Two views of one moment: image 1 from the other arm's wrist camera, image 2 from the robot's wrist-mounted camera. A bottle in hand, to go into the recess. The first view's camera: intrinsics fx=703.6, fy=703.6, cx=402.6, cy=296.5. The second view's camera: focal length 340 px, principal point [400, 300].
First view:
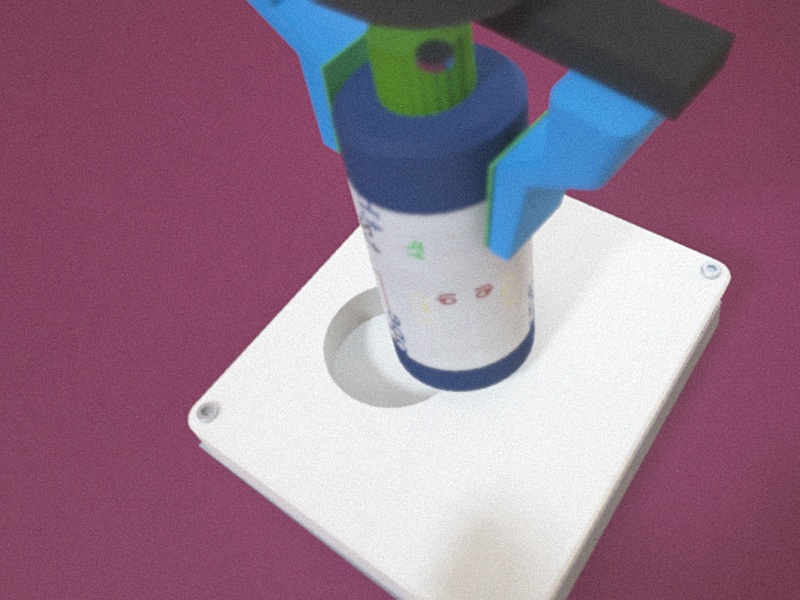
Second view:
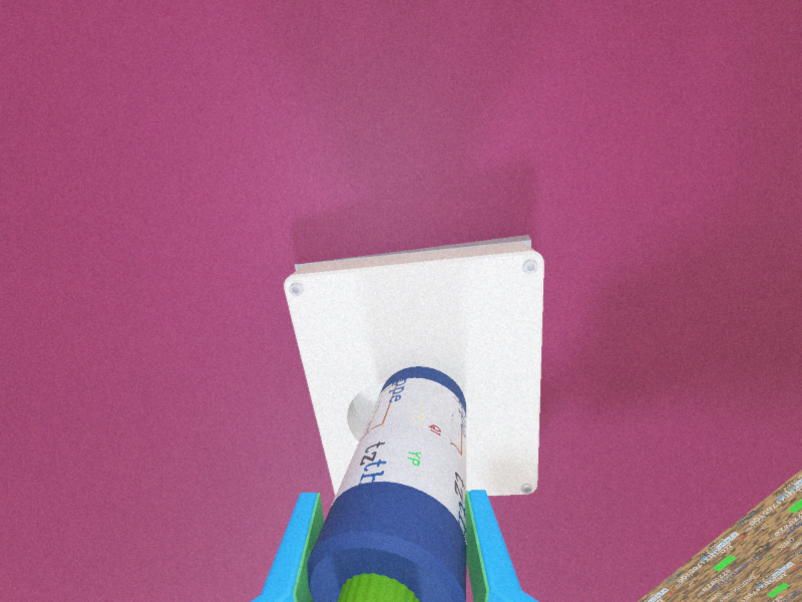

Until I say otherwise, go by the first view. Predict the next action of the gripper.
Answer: Swing the bottle's tail end 3° to the right and 7° nearer to the camera, pivoting on its leading end. Shift the bottle 19 mm to the left and 2 mm further from the camera. Then guide it straight in.
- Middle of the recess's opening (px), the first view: [394, 342]
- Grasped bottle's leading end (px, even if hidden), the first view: [464, 337]
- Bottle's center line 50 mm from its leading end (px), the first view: [442, 192]
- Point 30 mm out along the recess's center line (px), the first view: [381, 277]
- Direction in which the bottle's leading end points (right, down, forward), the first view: [0.16, 0.65, 0.74]
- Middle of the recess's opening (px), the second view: [389, 420]
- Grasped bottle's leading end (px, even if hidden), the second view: [422, 402]
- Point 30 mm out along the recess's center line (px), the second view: [383, 476]
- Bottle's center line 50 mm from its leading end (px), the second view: [401, 503]
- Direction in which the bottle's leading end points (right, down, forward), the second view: [0.18, -0.30, 0.94]
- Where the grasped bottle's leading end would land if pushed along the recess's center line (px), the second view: [422, 399]
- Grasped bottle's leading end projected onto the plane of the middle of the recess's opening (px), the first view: [464, 342]

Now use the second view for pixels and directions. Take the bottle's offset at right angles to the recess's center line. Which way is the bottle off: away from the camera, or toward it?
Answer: toward

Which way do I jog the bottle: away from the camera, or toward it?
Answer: away
